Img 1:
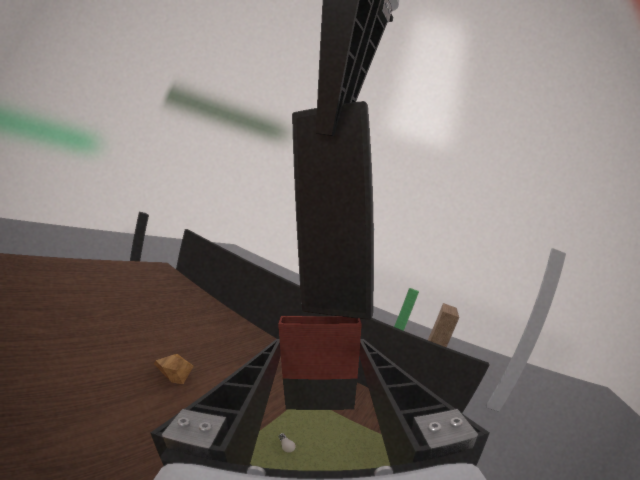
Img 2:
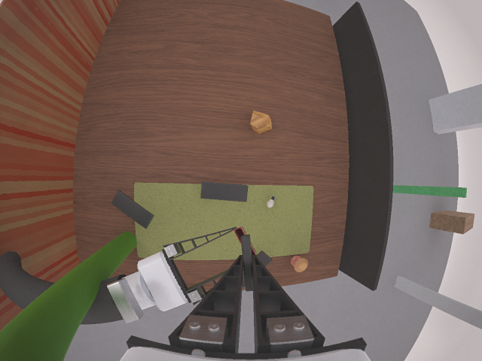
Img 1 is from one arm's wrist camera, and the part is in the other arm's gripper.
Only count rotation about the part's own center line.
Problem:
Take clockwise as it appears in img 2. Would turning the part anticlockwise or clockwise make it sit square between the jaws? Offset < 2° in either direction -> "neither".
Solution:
clockwise

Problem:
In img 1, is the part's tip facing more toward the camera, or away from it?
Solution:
away

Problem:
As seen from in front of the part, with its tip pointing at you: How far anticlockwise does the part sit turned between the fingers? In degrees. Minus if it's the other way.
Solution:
-6

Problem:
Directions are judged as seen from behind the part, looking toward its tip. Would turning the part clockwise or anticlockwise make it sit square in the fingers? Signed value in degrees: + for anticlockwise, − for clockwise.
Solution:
-6
